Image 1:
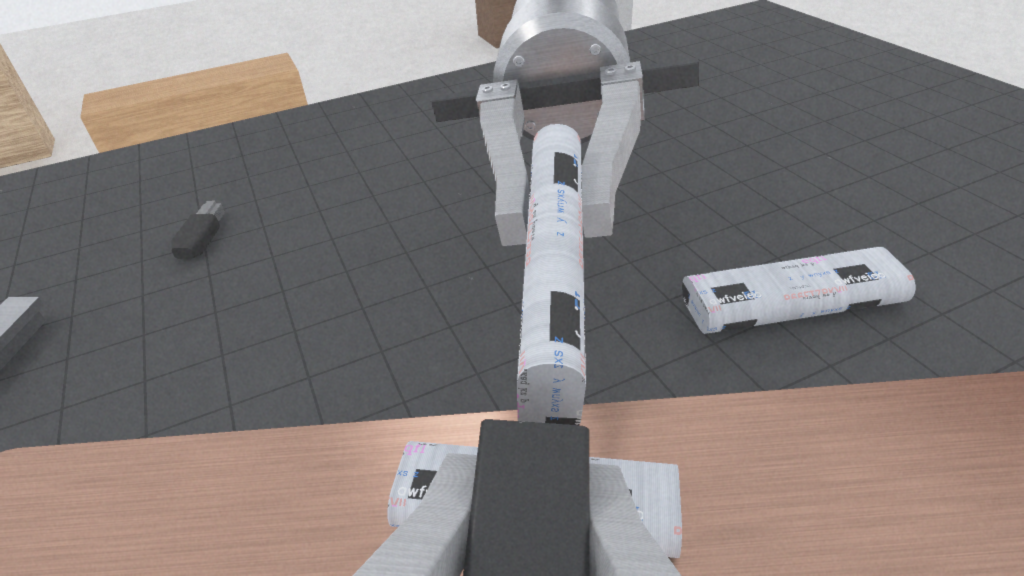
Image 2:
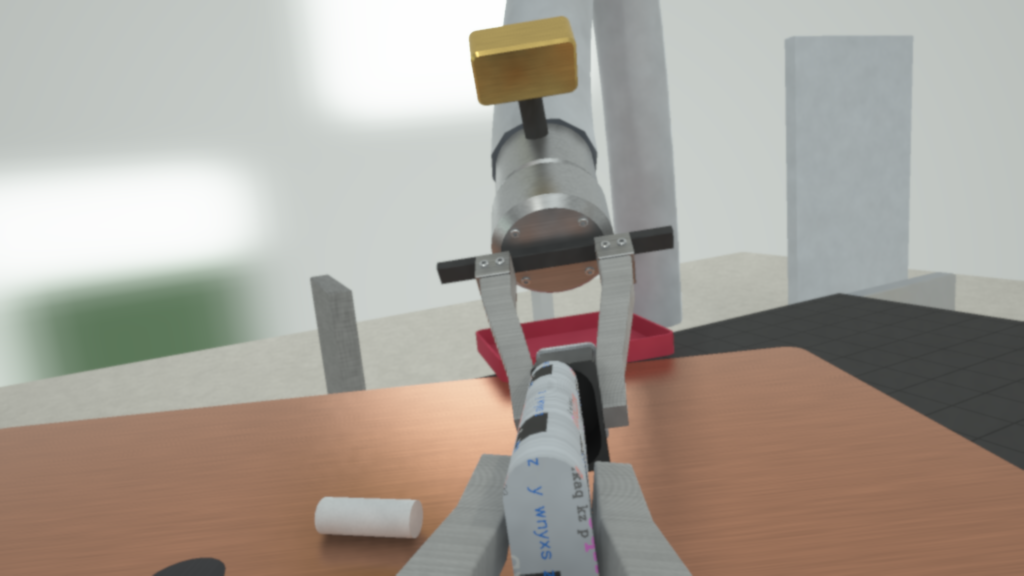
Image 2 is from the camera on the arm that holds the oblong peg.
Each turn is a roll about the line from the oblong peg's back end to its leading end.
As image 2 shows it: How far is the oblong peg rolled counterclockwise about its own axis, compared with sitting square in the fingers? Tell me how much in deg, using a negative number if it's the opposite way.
11

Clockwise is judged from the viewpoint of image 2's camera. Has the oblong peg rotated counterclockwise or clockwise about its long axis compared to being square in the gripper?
Counterclockwise

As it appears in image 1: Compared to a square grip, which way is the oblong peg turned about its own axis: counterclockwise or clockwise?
Clockwise

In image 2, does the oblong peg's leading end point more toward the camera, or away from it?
Away
